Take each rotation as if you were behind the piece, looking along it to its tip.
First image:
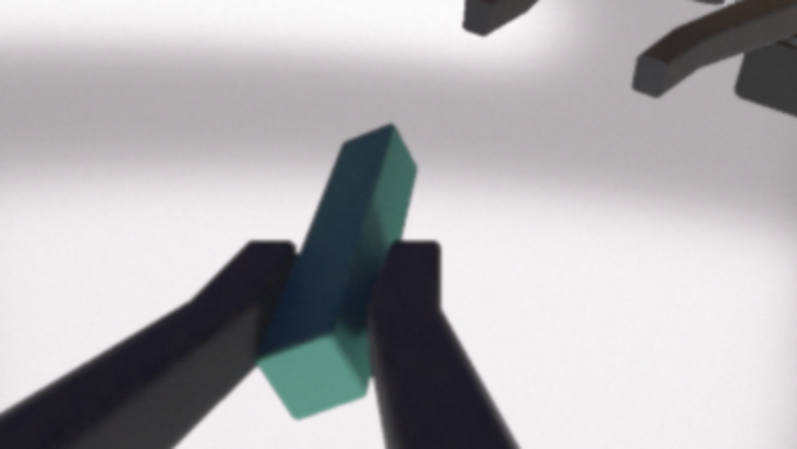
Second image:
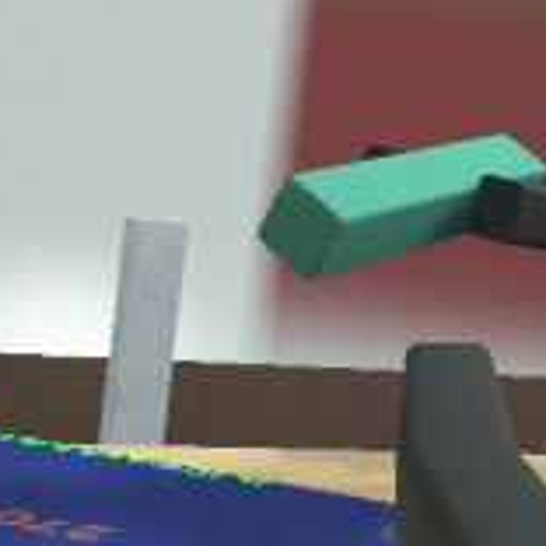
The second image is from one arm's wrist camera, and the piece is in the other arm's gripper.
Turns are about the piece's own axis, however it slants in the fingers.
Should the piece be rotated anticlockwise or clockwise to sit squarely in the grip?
Clockwise
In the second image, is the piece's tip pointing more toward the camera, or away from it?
Toward
